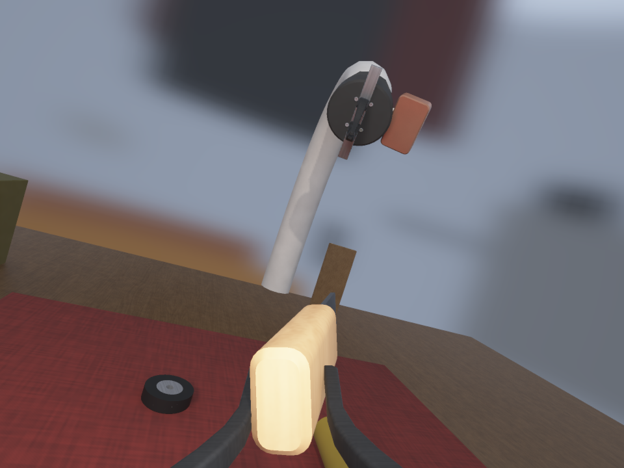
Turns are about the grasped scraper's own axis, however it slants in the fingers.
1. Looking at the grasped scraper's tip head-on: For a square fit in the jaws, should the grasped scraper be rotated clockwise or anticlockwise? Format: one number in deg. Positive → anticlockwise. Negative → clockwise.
+2.0
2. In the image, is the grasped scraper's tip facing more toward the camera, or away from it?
away
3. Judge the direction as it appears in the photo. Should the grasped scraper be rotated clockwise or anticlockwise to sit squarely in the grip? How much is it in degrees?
clockwise, 2.0°
